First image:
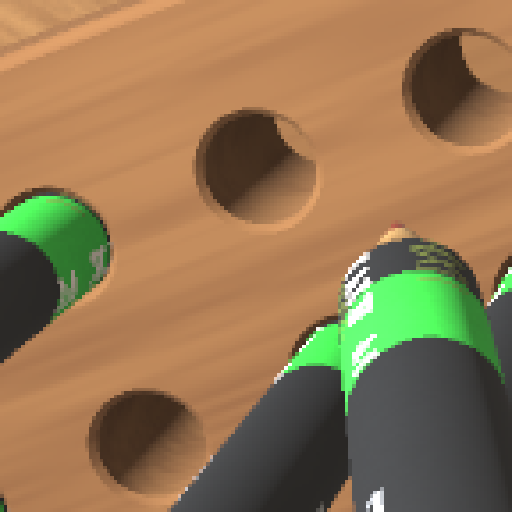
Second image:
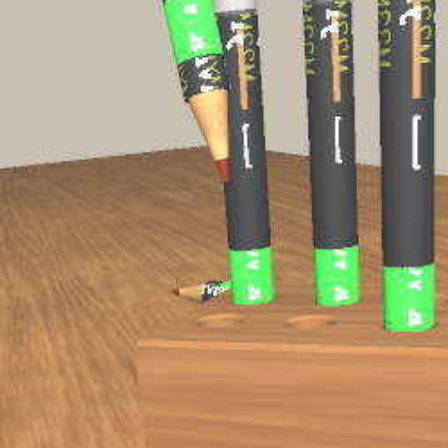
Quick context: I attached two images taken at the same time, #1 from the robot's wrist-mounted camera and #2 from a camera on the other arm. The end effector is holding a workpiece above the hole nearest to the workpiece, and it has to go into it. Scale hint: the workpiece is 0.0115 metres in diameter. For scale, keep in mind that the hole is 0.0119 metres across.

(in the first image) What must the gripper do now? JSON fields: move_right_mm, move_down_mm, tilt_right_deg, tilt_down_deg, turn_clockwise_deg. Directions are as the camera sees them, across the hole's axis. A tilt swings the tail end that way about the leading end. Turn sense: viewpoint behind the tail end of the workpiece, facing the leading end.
{"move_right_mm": 0.4, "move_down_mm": -5.6, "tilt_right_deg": -15, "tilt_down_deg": -3, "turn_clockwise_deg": 0}

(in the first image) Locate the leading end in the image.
x=396, y=228

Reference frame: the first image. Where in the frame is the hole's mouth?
x=467, y=92

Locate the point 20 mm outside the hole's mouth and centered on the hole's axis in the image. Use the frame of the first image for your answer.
x=428, y=133

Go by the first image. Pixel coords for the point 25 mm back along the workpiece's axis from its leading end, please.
x=413, y=324

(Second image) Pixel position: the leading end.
x=226, y=180

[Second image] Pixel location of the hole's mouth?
x=219, y=320

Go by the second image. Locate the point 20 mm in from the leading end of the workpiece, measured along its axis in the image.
x=208, y=98

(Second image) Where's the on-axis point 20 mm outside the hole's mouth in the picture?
x=213, y=241

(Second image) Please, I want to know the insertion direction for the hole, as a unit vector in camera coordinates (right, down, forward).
[0.09, 0.93, 0.35]

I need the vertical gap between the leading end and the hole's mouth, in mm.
34

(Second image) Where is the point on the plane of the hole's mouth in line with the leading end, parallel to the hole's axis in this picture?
x=236, y=315

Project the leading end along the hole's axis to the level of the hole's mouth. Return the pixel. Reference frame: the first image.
x=465, y=145

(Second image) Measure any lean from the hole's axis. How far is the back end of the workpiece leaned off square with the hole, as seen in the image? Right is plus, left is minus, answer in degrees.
-8°

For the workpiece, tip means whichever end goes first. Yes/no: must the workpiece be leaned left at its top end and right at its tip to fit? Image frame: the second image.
no

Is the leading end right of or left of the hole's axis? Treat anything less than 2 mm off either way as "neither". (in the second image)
Right
